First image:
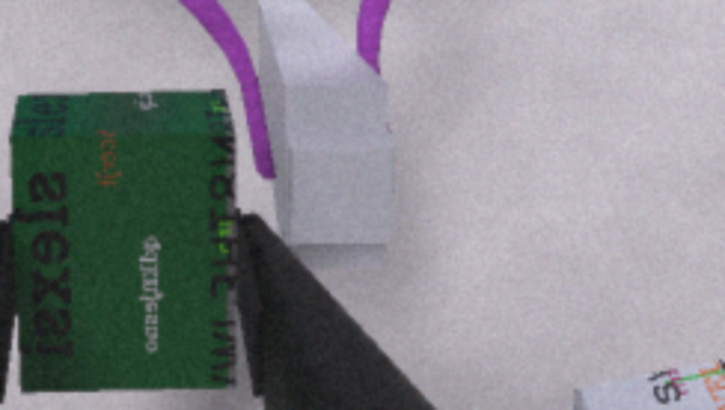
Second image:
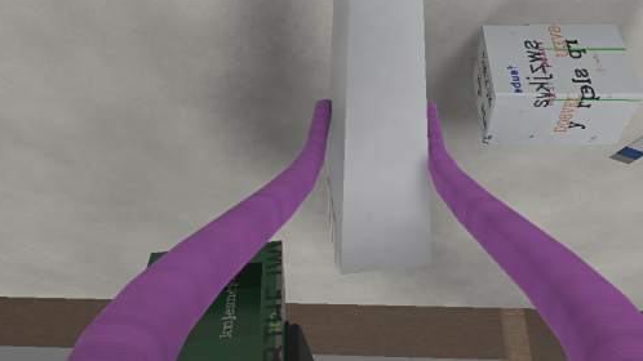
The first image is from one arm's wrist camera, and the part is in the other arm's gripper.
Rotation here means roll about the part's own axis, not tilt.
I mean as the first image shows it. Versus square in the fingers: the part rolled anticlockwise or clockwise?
clockwise
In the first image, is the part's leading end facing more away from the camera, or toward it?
toward
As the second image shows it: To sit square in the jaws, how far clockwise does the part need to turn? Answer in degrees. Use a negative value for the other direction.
10
